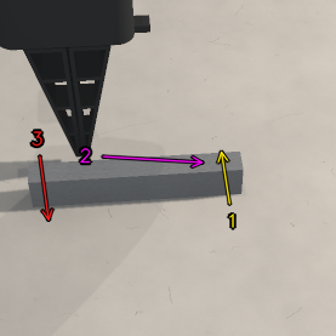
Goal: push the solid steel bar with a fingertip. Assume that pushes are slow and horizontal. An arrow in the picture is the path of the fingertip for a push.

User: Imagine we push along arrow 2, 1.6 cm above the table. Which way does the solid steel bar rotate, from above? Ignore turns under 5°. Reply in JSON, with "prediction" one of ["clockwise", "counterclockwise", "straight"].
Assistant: {"prediction": "straight"}
